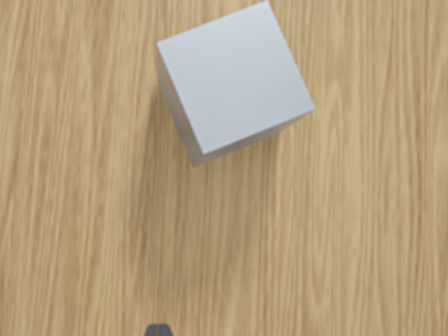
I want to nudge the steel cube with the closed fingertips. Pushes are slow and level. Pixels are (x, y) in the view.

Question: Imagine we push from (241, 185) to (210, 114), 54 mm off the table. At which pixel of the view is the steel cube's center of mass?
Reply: (226, 93)

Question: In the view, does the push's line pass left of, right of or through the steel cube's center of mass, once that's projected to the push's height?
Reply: Left of it

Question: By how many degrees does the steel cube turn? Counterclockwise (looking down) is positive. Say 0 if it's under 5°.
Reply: -19
